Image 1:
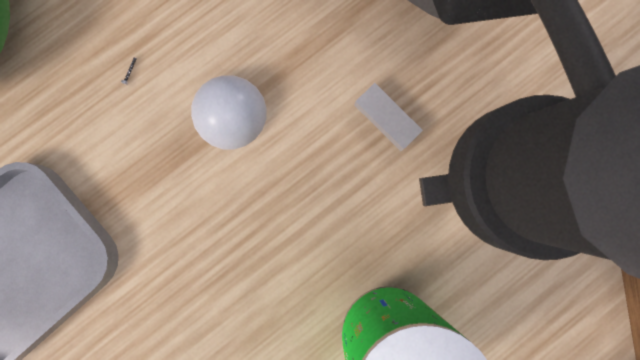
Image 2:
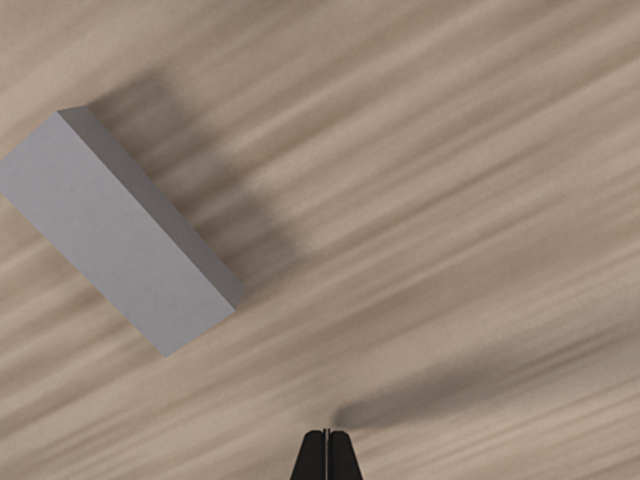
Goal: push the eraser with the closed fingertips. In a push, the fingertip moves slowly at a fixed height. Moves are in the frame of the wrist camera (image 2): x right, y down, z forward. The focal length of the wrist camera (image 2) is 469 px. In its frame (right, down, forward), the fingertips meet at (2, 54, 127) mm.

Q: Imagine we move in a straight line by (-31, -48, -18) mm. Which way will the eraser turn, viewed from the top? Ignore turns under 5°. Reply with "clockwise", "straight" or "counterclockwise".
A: counterclockwise
